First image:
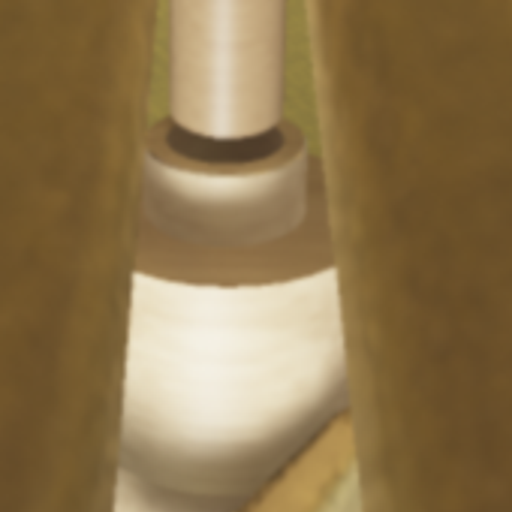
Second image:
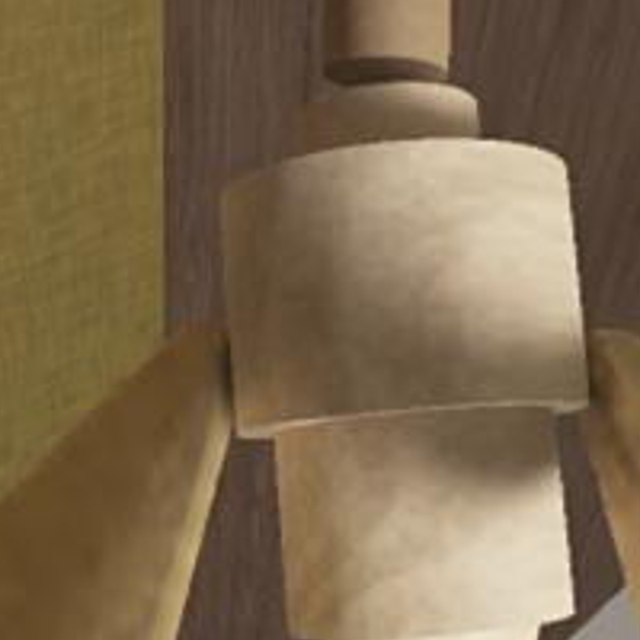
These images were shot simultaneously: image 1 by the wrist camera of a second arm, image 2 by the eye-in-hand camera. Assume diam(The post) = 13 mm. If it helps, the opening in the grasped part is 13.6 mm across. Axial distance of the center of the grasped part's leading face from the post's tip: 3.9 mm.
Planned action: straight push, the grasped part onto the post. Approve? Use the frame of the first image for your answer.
Not yet. Swing the grasped part's tail end 7° to the far side, pivoting on its leading end. Then push it straight on.
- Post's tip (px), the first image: [226, 106]
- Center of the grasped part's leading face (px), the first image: [225, 137]
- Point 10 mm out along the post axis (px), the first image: [225, 183]
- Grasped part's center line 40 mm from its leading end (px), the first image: [222, 451]
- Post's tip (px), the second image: [385, 74]
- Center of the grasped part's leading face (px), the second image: [385, 111]
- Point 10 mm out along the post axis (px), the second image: [383, 170]
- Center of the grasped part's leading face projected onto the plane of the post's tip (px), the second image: [385, 74]
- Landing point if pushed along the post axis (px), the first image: [225, 107]
